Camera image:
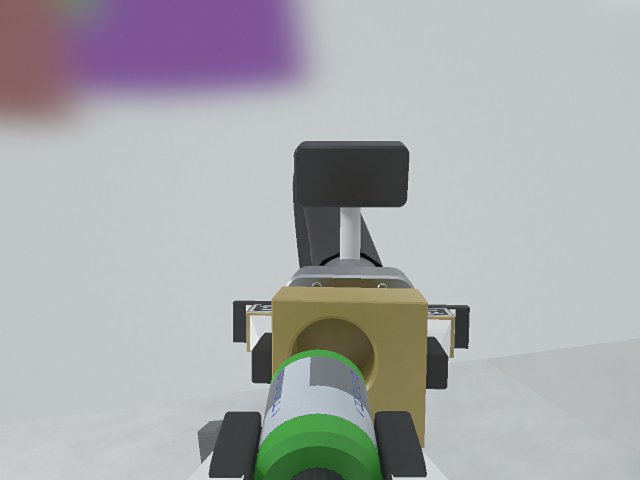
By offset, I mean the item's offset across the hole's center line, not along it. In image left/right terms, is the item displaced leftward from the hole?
Yes
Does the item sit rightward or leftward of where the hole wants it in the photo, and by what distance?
Leftward, 3.4 mm
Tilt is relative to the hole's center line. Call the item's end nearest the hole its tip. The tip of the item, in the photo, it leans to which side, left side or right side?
left
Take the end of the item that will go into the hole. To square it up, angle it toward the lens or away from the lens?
Away from the lens
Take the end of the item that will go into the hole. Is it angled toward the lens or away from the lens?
Toward the lens
